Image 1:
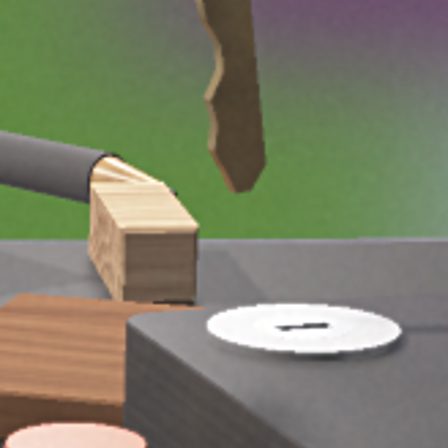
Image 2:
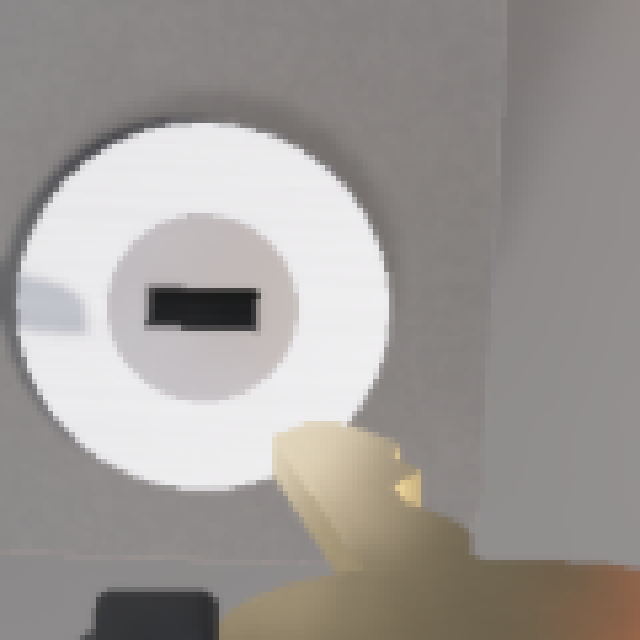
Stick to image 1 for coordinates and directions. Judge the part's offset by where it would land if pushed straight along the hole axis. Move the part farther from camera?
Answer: No
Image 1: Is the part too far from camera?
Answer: Yes
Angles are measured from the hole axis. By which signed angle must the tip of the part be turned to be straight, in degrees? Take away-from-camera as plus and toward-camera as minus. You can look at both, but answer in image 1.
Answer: -4°
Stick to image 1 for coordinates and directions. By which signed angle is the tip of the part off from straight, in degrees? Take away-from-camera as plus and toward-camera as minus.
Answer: +4°
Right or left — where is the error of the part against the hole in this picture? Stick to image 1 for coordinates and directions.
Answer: Left
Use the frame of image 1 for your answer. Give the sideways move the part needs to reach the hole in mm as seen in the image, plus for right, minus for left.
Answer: +9.0 mm
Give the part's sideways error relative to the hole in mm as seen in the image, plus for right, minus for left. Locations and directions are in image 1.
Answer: -9.0 mm
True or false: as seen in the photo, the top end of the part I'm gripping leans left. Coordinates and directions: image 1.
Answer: True
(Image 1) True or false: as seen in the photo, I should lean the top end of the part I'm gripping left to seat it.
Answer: False
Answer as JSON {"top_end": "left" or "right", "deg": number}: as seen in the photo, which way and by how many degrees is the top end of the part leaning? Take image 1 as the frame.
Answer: {"top_end": "left", "deg": 8}
